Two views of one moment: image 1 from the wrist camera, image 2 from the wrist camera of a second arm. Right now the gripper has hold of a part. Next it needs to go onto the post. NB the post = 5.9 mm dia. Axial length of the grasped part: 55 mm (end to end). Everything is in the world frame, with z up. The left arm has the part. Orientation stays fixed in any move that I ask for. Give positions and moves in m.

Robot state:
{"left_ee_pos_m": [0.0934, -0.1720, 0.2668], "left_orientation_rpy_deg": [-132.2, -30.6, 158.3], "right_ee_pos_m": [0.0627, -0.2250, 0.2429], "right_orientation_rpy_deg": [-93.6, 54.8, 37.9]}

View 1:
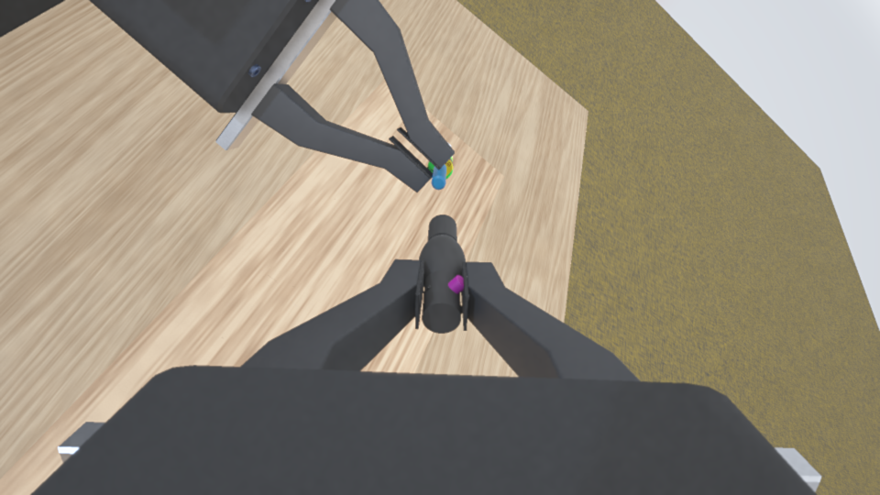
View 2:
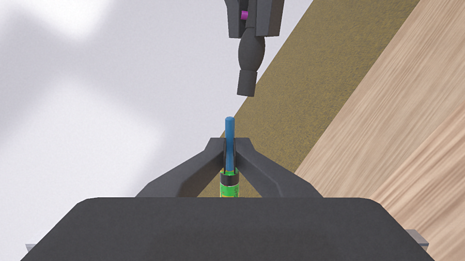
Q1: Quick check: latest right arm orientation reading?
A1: [-93.6, 54.8, 37.9]

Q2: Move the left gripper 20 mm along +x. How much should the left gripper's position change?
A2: [0.0200, 0.0000, 0.0000]
